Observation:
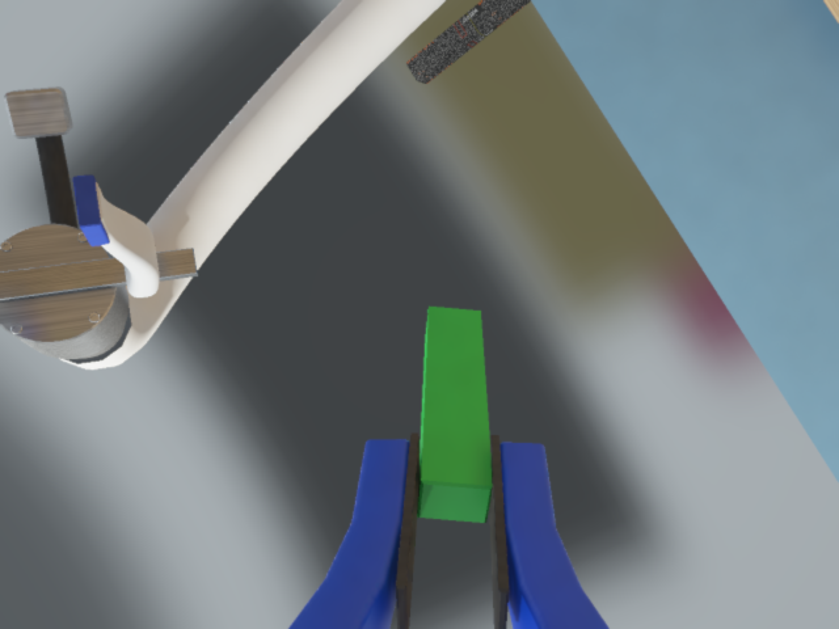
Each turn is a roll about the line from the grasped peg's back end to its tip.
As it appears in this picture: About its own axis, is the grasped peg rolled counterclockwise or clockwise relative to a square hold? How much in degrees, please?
clockwise, 5.4°
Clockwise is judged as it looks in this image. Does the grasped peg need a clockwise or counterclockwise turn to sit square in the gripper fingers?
counterclockwise
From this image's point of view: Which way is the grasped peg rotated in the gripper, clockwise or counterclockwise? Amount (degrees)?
clockwise, 5.4°
